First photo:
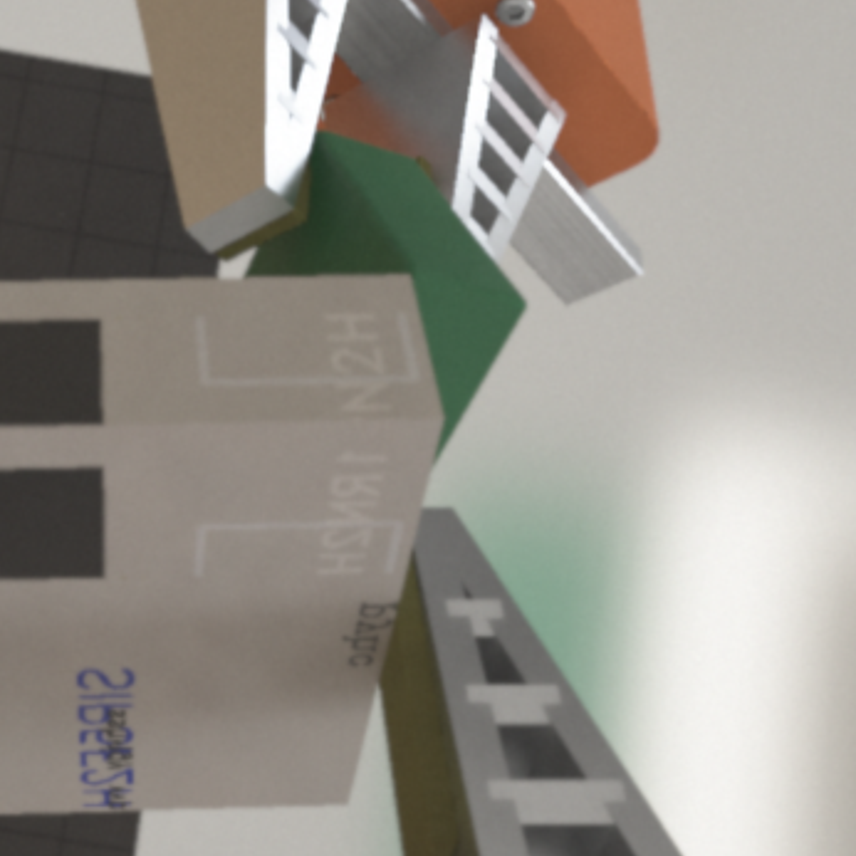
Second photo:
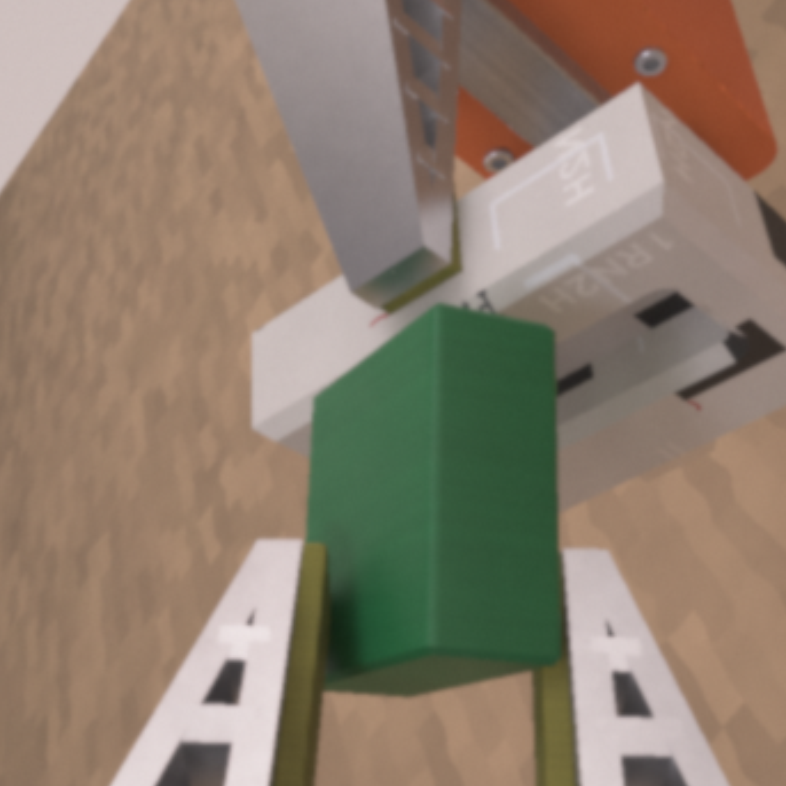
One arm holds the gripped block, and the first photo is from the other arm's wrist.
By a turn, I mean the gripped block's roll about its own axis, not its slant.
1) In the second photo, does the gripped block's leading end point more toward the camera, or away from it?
Away
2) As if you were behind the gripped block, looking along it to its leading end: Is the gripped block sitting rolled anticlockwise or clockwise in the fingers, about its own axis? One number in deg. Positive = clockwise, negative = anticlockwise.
26
